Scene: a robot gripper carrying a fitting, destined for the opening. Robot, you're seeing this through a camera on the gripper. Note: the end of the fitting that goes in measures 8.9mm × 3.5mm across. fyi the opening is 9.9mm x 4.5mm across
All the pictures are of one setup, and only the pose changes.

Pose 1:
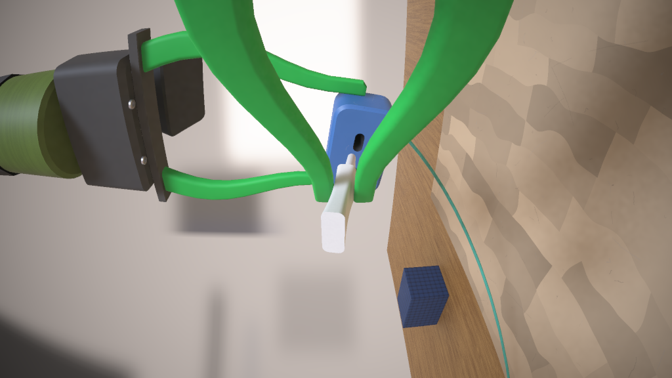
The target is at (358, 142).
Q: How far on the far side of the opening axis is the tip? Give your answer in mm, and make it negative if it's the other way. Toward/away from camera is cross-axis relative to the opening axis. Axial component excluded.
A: 4.6
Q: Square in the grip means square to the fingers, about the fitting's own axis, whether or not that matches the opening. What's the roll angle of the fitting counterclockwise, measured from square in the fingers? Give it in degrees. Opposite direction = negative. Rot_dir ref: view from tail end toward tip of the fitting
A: 0
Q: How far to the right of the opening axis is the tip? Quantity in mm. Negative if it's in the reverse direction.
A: -3.9
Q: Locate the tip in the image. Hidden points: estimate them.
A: (351, 162)
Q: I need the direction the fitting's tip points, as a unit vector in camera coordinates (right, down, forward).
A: [0.16, -0.52, 0.84]

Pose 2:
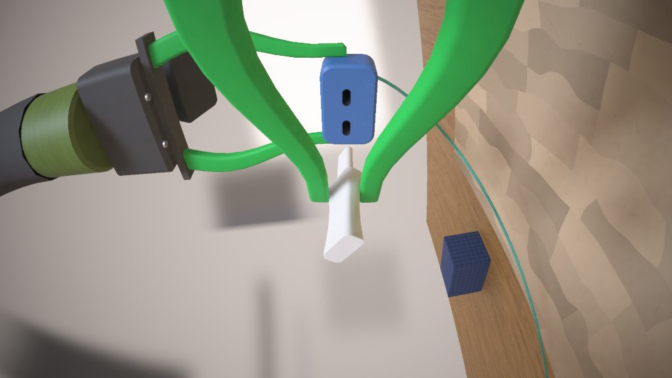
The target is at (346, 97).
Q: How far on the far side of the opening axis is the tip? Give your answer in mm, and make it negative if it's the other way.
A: 9.6
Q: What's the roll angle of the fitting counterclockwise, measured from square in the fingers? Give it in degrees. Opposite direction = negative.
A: -31
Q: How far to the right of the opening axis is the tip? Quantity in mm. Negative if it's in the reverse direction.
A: -0.7
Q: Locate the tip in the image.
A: (345, 153)
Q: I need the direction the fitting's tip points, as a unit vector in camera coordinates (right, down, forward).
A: [0.04, -0.71, 0.70]

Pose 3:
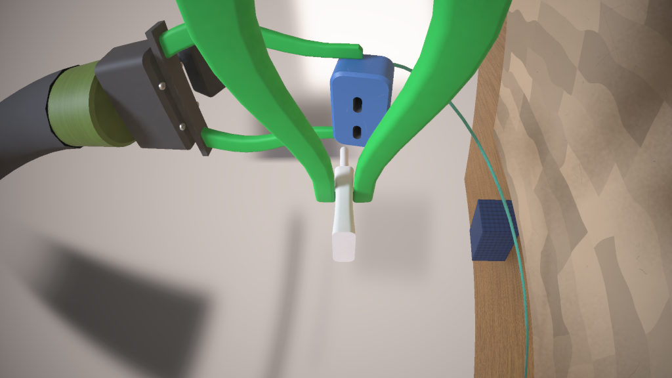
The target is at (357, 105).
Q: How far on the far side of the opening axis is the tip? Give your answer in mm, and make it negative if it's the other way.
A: 6.2
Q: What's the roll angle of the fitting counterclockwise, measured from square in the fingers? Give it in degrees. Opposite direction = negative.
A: 0
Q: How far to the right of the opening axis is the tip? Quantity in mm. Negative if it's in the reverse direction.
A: -0.3
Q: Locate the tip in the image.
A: (344, 154)
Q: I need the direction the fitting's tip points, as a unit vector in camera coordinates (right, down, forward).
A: [0.02, -0.69, 0.73]
